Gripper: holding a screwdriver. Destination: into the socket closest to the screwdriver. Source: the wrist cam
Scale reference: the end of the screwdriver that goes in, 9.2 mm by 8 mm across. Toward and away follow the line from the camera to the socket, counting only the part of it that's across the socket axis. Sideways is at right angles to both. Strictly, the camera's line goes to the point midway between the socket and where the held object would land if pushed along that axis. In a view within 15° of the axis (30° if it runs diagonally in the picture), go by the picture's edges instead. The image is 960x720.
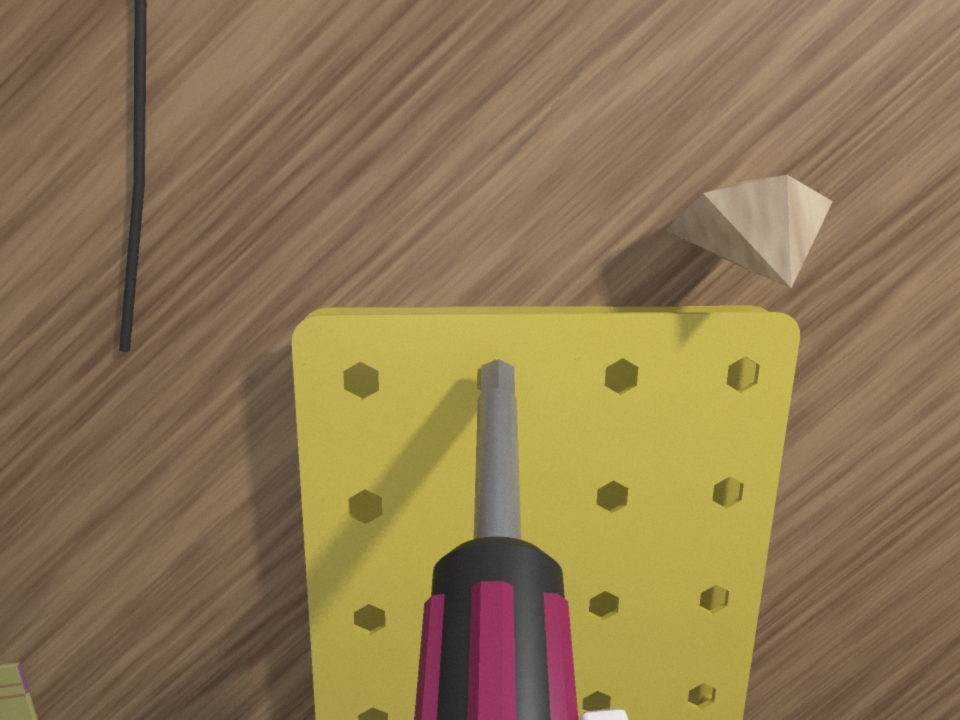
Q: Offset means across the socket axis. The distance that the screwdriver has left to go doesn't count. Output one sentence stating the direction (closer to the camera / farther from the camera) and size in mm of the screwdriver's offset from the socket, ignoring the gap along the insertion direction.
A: The screwdriver is 2.7 mm closer to the camera.

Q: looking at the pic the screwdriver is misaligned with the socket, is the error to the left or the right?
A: to the right

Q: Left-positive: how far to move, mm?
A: 1.6 mm

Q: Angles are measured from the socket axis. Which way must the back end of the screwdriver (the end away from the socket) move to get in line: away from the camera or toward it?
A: Toward it

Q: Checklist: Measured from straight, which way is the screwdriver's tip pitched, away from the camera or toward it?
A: The tip is pitched 26° toward the camera.

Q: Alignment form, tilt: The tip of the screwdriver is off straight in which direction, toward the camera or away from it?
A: The tip is off straight by 26° toward the camera.

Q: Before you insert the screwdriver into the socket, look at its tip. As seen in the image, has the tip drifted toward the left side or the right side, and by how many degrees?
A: The right side, 20 degrees

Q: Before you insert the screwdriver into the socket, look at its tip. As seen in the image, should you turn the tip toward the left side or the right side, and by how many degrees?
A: The left side, 20 degrees

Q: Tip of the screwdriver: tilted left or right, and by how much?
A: Right by 20°
